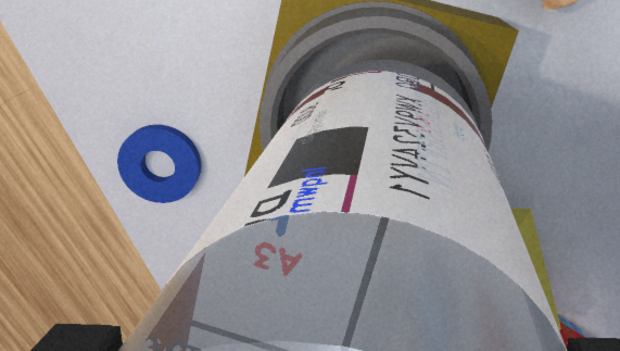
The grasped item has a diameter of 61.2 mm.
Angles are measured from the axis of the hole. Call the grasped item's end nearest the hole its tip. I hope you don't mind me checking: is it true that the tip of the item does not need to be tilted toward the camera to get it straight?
No
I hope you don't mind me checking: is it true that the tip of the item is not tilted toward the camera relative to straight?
Yes
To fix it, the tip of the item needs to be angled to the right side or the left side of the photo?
It needs to be angled to the left side.
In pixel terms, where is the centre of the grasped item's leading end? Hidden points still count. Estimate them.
(382, 152)
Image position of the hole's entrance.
(374, 131)
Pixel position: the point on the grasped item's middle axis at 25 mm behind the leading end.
(377, 186)
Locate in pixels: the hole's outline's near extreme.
(365, 34)
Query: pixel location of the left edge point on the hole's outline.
(277, 139)
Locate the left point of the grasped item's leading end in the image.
(294, 156)
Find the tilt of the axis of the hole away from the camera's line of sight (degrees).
22
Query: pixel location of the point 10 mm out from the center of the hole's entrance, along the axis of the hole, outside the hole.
(375, 143)
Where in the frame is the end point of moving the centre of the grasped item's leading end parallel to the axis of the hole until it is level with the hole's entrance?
(379, 131)
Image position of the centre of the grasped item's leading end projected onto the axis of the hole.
(376, 152)
